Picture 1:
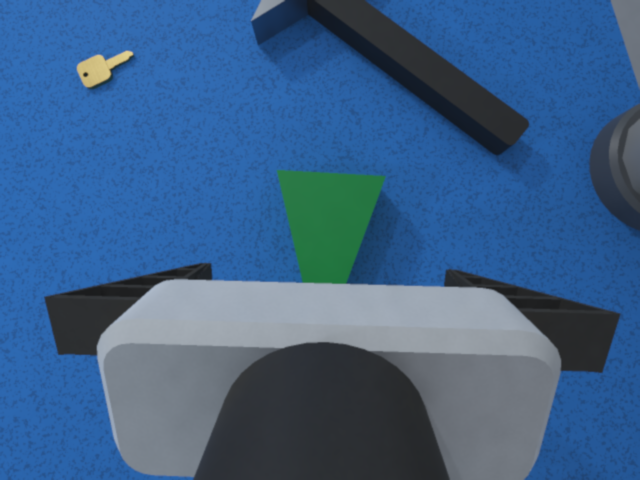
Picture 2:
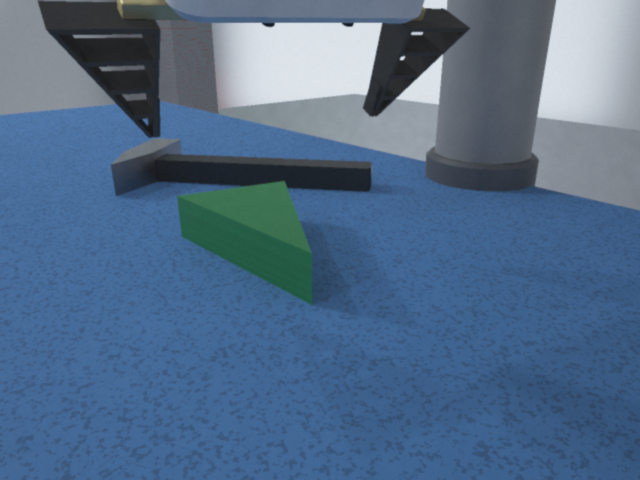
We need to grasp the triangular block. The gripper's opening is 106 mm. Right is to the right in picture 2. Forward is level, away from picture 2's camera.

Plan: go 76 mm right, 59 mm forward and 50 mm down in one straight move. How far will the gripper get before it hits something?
All the way
